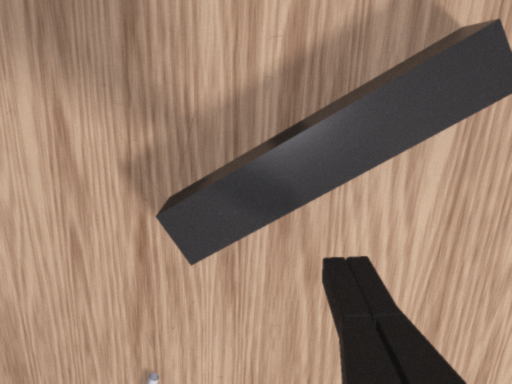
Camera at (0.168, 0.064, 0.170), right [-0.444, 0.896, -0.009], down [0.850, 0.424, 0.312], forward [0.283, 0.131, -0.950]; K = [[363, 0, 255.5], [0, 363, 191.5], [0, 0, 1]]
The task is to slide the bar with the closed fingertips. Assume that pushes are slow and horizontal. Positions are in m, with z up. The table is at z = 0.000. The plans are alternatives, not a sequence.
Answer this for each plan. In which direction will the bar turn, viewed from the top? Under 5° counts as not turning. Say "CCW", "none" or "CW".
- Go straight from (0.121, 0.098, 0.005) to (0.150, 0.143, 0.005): CW
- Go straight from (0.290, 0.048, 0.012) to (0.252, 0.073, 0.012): none
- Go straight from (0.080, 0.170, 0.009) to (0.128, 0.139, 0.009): none
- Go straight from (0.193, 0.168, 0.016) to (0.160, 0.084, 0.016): CCW
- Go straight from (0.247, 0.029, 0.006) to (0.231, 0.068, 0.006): CCW
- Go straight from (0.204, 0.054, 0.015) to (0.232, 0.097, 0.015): CCW
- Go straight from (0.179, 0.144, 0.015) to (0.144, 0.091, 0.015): CCW
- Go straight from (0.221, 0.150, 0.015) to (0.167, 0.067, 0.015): CW
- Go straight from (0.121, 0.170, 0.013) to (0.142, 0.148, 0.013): none
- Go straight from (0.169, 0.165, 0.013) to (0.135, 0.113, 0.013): CCW
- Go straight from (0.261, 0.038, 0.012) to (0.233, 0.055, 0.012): none
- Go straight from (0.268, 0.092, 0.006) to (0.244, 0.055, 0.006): CW
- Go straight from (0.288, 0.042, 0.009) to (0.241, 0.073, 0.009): none
